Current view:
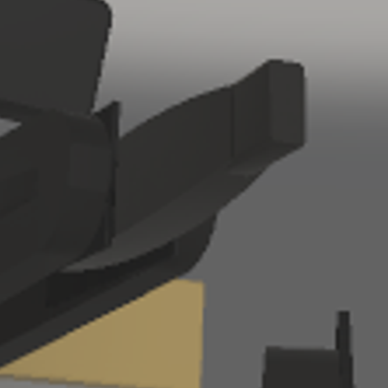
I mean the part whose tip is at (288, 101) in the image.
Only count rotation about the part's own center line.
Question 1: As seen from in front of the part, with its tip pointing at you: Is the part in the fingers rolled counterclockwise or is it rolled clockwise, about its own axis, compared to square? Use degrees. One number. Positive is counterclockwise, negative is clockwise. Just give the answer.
2.1
